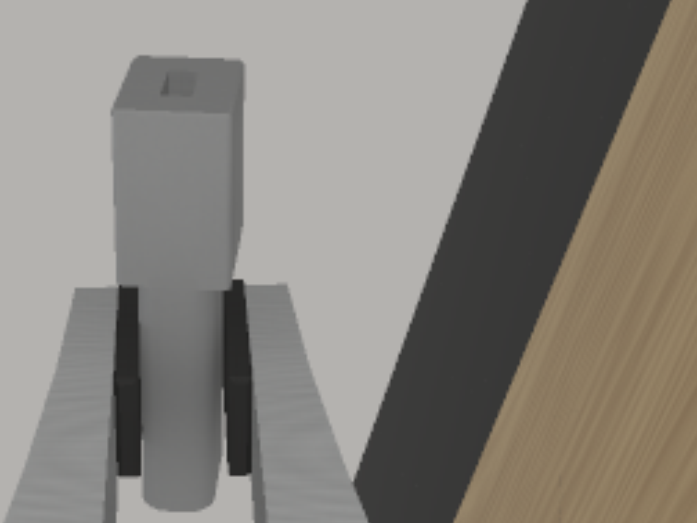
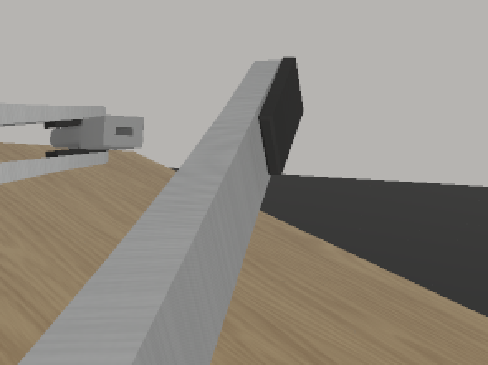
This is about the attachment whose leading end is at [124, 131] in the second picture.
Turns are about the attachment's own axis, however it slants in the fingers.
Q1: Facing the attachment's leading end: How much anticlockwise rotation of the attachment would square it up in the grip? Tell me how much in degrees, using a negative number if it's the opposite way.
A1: 7
